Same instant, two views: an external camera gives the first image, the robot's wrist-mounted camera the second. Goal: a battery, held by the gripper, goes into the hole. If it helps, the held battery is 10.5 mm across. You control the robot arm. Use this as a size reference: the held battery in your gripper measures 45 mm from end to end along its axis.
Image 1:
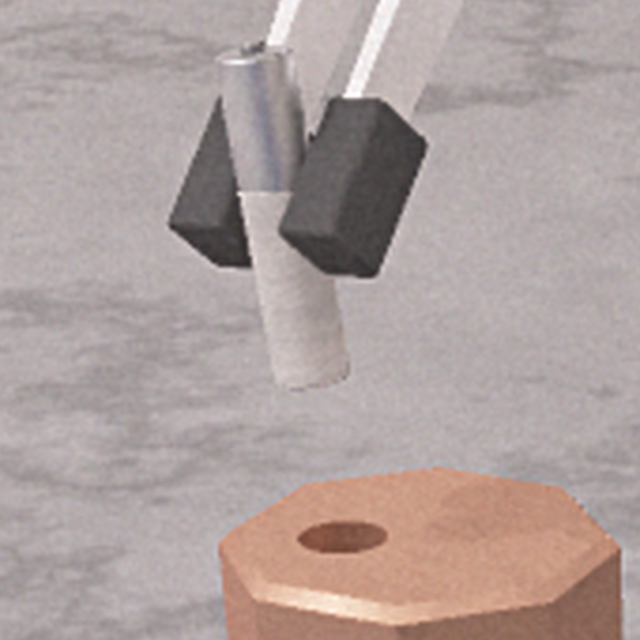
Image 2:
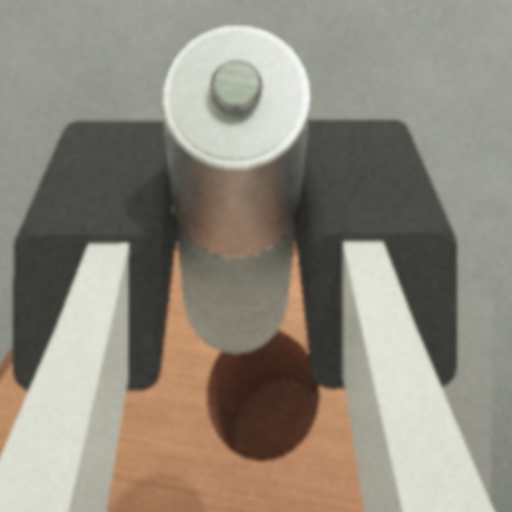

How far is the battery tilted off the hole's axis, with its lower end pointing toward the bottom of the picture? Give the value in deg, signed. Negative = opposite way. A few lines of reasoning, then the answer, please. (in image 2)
Lower end at (236,294)
30 mm back along its center line: (236,172)
If it were straight, that would be at (189,180)
The difference has a component of 7.6 px toward the top of the picture
At about 12.93 px/mm, that's 7.6 / 12.93 = 0.6 mm
Its top leans asin(0.6 / 30) = 1° that way, so its lower end points toward the bottom of the picture
Answer: +1

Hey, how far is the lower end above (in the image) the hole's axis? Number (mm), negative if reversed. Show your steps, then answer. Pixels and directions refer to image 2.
Lower end at (236,294), hole at (262,392)
Gap along the axis ≈ 24.5 mm
Pushed straight in, it lands at (261,357)
Its miss has a component of 34.4 px toward the top of the picture
Scale that way ≈ 10.06 px/mm
Offset = 34.4 / 10.06 = 3.4 mm
Answer: +3.4

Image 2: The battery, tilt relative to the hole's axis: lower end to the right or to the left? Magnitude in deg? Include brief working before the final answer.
Lower end at (236,294)
30 mm back along its center line: (236,172)
If it were straight, that would be at (189,180)
The difference has a component of 45.9 px to the right
At about 12.51 px/mm, that's 45.9 / 12.51 = 3.7 mm
Its top leans asin(3.7 / 30) = 7° that way, so its lower end points to the left
Answer: Left, 7°

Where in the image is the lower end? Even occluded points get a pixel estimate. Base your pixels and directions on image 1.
(313,379)

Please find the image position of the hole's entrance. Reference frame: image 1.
(343,537)

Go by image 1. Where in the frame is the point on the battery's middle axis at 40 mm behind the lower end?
(258,83)

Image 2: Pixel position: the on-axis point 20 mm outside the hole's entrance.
(242,345)

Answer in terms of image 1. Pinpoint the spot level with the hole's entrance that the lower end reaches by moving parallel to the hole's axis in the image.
(327,544)

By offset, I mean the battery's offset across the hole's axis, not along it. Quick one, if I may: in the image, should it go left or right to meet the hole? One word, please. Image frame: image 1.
right

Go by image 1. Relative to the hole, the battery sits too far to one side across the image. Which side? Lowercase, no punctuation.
left

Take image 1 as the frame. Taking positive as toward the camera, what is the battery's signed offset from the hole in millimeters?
+2.5 mm

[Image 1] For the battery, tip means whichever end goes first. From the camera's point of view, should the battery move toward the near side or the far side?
Toward the far side.
